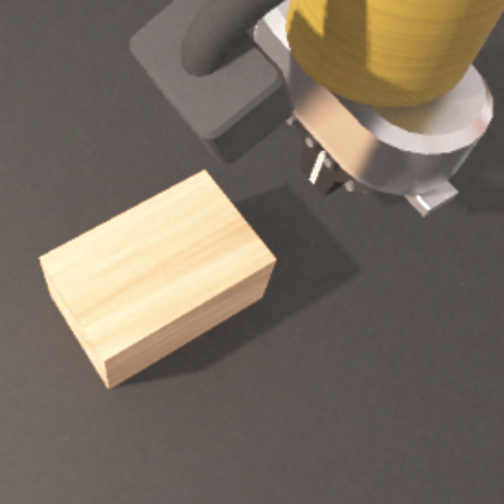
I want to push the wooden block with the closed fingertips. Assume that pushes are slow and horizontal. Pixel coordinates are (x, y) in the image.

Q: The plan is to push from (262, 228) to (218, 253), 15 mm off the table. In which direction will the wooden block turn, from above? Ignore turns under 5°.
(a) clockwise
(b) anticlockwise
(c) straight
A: c
